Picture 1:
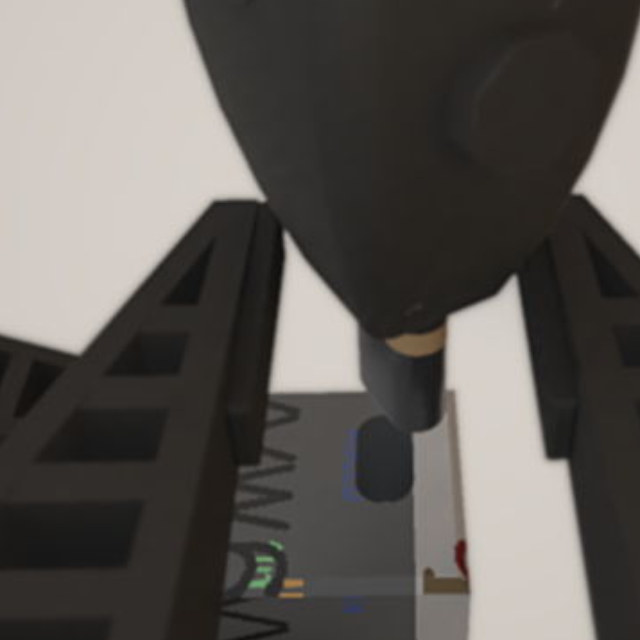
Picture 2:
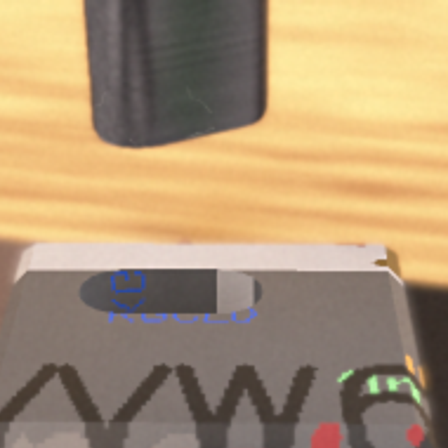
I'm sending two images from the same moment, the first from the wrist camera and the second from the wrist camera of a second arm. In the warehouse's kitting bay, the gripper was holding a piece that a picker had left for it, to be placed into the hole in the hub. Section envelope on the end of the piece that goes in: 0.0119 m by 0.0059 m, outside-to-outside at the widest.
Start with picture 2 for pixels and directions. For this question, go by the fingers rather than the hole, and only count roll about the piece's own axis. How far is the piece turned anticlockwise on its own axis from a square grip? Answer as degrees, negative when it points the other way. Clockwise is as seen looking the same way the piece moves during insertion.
30
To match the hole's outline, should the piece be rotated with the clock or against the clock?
with
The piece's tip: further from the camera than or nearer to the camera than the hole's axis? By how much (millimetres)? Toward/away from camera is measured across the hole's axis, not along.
further, 1.9 mm
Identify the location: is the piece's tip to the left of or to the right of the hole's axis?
right
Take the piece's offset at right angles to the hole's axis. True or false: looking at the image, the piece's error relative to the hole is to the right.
True
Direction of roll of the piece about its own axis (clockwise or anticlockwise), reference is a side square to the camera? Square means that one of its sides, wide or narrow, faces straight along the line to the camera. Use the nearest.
anticlockwise
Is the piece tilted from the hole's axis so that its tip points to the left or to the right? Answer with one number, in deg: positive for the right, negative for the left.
1
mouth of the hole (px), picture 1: [384, 457]
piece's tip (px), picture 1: [401, 394]
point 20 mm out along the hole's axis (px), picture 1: [380, 322]
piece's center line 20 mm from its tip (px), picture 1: [399, 238]
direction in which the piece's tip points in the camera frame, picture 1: [0.01, 0.81, 0.58]
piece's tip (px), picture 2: [181, 123]
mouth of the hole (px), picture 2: [170, 290]
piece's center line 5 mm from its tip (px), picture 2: [179, 42]
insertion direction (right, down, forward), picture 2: [0.00, 0.78, 0.63]
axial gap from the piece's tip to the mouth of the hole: 10.7 mm
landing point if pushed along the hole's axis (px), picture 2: [184, 277]
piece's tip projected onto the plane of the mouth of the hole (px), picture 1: [402, 463]
